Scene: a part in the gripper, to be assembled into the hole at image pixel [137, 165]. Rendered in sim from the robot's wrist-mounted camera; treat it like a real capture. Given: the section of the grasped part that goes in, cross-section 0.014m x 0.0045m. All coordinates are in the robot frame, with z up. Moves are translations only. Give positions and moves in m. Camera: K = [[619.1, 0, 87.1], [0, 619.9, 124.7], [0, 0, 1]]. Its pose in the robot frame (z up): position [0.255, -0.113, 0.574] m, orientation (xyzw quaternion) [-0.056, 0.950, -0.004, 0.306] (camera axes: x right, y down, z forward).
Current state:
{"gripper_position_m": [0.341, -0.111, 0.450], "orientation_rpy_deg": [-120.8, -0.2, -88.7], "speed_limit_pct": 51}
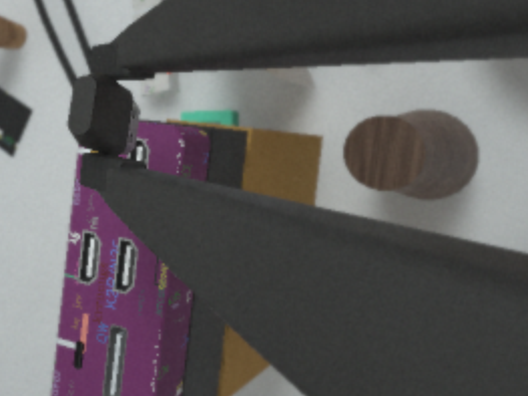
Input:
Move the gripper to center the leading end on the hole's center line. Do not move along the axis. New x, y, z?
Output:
[0.345, -0.100, 0.451]

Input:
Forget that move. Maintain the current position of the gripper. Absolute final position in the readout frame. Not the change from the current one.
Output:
[0.341, -0.111, 0.450]
